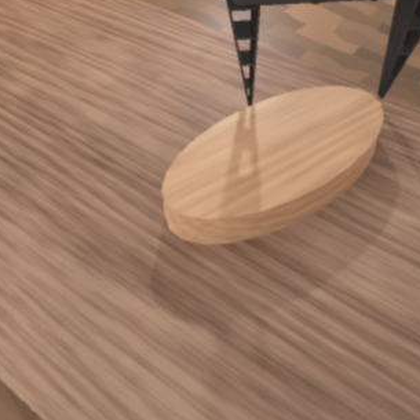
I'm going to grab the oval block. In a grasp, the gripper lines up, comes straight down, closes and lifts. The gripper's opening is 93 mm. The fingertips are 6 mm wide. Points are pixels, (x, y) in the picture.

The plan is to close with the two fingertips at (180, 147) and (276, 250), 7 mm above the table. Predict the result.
It's held firmly, and lifts cleanly.
